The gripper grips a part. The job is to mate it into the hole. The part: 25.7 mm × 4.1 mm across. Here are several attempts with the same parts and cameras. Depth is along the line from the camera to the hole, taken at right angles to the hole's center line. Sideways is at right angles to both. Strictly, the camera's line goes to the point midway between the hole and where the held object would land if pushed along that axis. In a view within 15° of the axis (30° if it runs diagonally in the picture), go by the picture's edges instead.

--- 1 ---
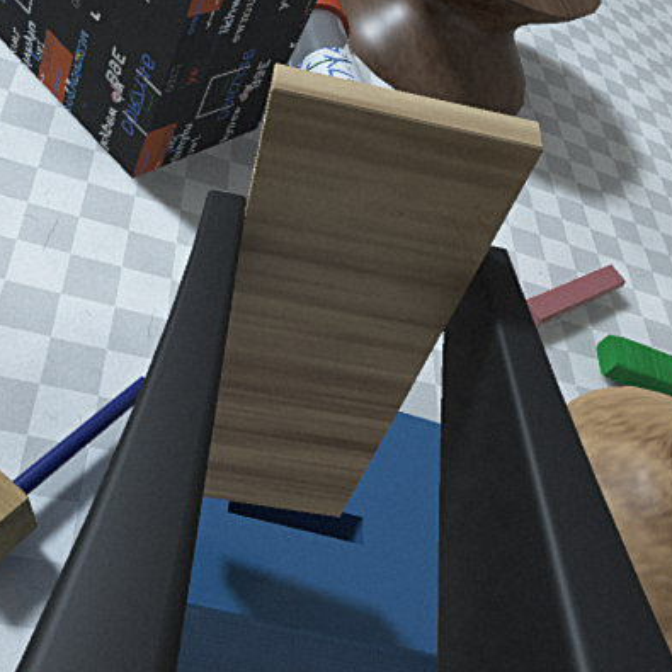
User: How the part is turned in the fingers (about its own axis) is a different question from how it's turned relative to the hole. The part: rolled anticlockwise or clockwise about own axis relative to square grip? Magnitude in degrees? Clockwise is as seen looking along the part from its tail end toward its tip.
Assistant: 0°

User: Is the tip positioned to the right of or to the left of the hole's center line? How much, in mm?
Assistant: 6.5 mm left

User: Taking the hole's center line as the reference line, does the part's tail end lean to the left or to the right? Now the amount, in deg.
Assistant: 9° left

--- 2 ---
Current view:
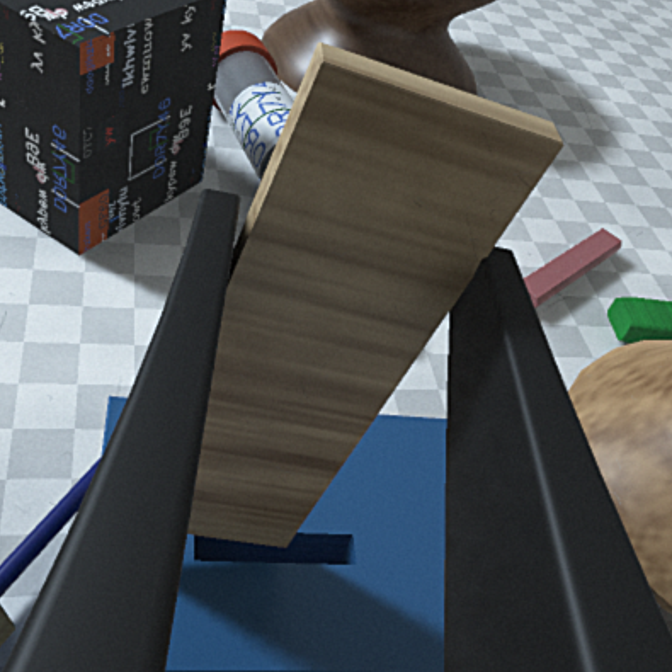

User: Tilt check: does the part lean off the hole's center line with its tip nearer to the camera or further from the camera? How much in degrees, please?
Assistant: 2° nearer

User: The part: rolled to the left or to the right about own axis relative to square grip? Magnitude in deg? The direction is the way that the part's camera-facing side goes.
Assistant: 6° right

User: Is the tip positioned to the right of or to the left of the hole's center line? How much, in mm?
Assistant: 11.4 mm left

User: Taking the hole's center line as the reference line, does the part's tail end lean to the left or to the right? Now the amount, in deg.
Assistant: 9° right

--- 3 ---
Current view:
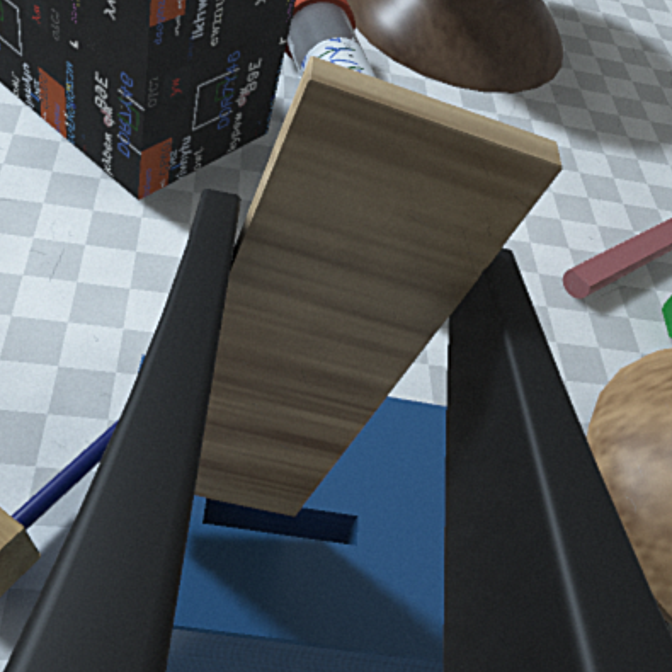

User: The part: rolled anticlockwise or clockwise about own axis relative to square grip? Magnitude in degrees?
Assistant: 0°

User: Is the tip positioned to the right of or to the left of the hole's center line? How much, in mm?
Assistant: 11.3 mm left

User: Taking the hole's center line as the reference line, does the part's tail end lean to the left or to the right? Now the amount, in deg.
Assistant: 7° right

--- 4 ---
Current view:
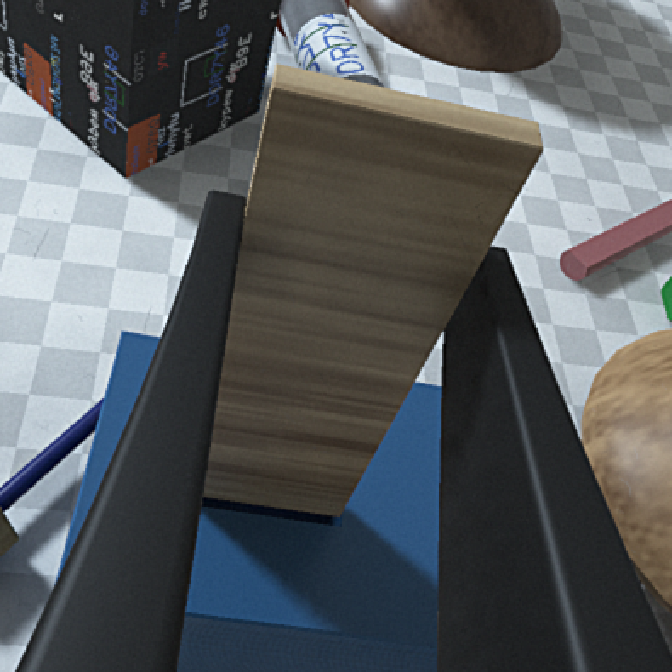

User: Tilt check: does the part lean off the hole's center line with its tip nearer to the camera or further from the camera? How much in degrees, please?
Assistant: 0°

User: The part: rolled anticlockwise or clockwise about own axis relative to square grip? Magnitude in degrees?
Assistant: 0°

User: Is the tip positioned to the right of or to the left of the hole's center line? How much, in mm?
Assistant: 0.0 mm

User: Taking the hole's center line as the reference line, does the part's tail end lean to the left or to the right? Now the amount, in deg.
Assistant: 0°

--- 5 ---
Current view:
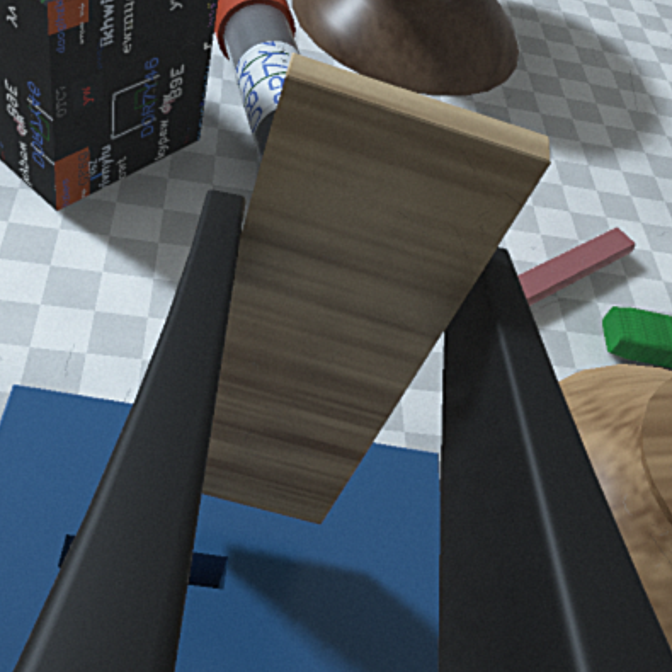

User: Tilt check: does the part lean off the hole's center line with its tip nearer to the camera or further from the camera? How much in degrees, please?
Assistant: 1° nearer

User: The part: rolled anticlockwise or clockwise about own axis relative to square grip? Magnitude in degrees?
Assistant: 5° clockwise

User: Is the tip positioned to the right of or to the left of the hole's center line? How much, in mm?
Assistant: 14.1 mm right

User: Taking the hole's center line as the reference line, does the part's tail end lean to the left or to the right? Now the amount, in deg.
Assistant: 3° right

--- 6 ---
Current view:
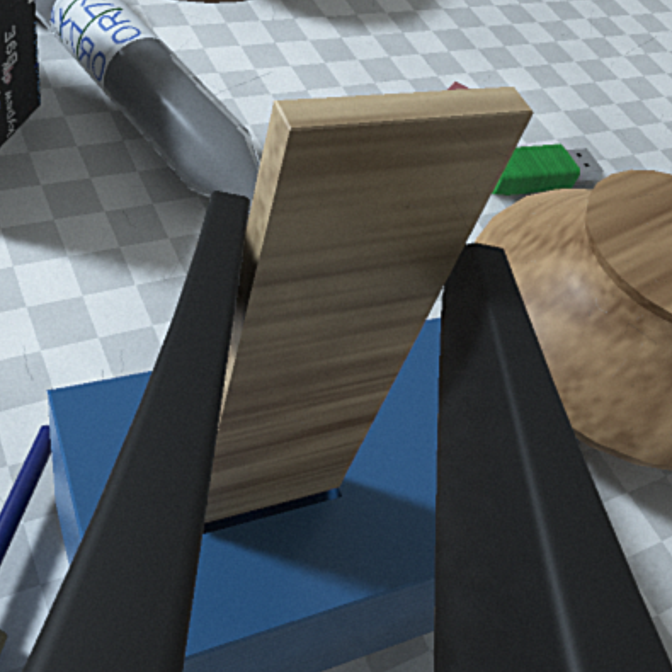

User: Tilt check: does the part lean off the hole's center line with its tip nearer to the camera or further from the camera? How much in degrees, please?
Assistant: 0°

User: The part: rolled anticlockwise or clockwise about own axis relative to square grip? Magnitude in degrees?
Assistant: 25° anticlockwise

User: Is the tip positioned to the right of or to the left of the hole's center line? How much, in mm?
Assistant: 0.0 mm

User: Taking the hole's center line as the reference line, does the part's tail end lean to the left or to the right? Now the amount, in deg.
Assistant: 0°

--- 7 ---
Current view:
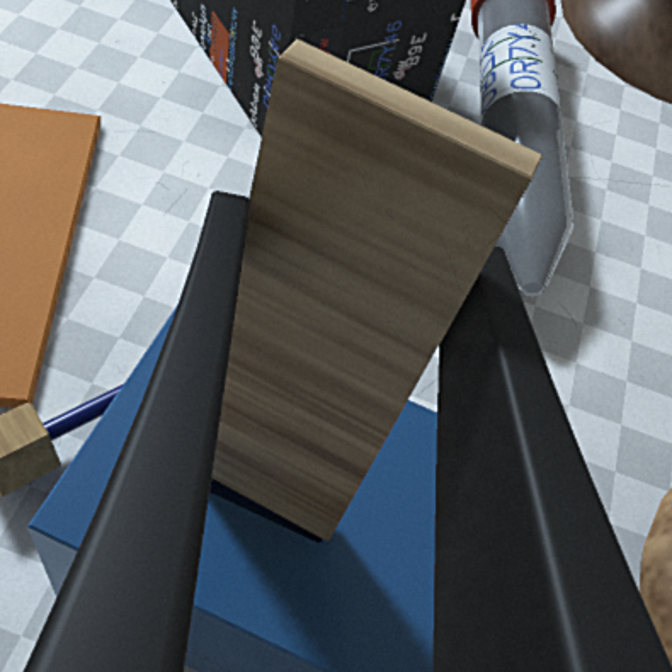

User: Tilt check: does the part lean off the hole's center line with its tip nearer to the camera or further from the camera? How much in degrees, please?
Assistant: 5° nearer

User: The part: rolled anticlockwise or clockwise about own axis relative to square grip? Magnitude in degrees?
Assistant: 22° clockwise

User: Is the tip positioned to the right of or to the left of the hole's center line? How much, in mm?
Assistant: 2.0 mm right

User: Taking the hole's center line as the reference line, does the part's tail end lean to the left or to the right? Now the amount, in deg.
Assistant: 3° right

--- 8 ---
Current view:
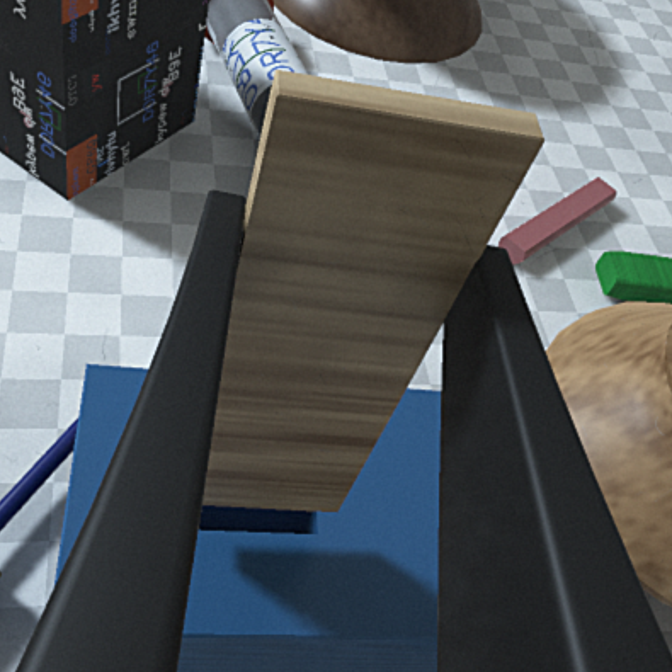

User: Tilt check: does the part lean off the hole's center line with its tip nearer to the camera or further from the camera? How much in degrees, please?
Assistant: 1° nearer

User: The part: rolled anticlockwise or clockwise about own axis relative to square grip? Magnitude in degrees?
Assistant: 6° anticlockwise

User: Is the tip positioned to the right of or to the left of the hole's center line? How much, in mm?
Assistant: 2.2 mm right

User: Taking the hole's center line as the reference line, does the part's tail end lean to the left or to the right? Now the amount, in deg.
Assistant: 0°
